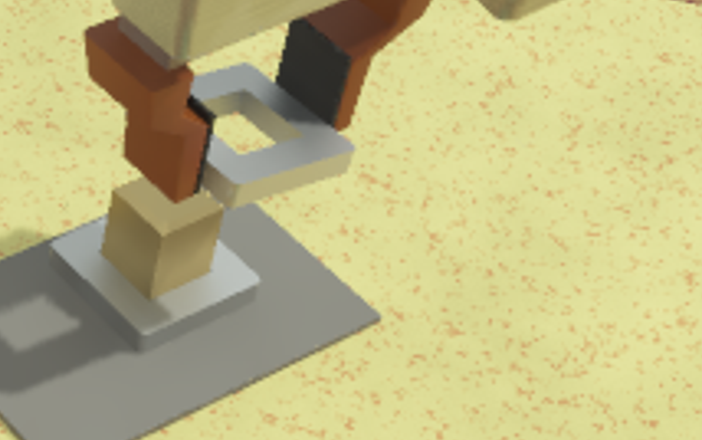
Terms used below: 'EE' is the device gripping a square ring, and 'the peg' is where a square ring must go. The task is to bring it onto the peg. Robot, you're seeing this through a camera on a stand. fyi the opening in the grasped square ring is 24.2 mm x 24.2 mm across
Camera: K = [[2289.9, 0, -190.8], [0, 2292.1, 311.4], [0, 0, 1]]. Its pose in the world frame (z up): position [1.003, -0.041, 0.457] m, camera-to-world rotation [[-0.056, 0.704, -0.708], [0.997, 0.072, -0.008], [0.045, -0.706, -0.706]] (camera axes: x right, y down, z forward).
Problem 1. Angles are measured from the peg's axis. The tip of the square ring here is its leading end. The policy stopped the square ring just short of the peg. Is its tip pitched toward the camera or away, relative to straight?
Its tip is pitched toward the camera.

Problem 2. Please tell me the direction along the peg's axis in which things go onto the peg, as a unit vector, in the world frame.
[0.00, 0.00, -1.00]

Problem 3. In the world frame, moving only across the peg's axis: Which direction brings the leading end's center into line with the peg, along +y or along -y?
-y

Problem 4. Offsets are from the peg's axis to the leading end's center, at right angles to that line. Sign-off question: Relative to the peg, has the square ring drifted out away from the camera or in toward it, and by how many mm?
In toward the camera, 12.6 mm

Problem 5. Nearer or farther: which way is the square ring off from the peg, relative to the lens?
Nearer

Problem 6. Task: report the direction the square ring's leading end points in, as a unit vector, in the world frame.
[0.11, -0.10, -0.99]

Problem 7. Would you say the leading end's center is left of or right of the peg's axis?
right

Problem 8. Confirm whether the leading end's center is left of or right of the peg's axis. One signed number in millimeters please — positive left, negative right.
-15.0
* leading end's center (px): (235, 145)
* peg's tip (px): (169, 193)
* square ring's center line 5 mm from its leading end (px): (239, 130)
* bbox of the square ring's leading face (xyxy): [120, 84, 350, 210]
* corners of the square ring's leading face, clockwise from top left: (120, 118), (240, 84), (350, 172), (228, 210)
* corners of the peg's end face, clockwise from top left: (123, 185), (174, 163), (216, 201), (164, 224)
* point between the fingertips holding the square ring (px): (237, 140)
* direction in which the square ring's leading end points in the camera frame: [-0.15, 0.77, 0.62]
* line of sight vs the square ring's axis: 58°
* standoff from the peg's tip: 32.8 mm
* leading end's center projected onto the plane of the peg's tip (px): (214, 232)
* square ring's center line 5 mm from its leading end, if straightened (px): (238, 131)
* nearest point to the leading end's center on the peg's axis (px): (187, 106)
